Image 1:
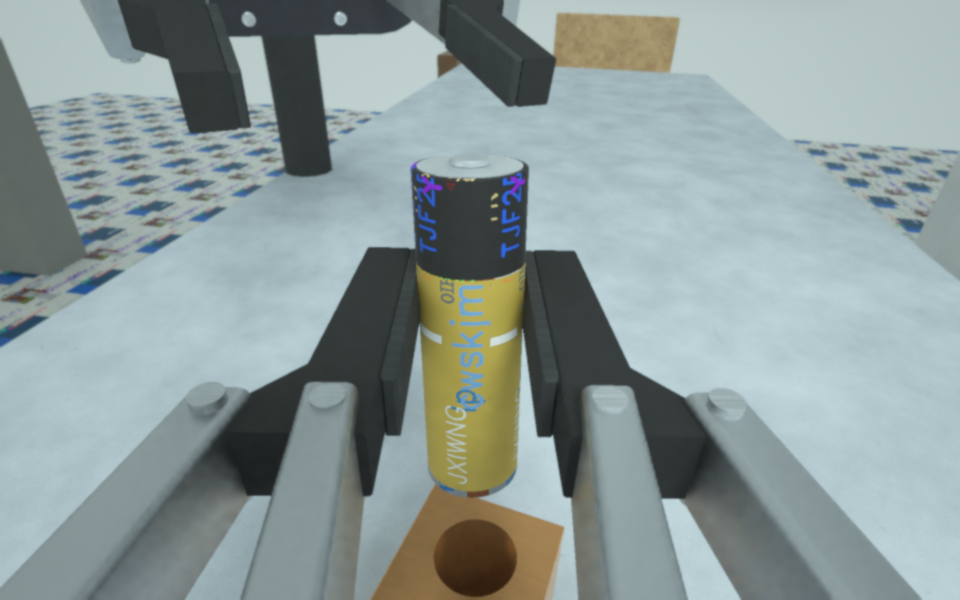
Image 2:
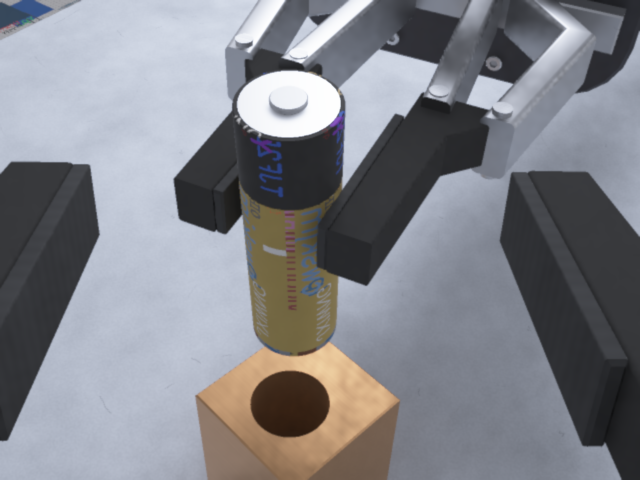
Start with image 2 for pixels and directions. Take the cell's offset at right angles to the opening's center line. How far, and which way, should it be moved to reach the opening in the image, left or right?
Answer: 1.3 mm left
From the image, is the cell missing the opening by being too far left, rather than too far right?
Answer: No
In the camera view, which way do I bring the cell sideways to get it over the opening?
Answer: To the left
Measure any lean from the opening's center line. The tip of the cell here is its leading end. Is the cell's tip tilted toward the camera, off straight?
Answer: No.
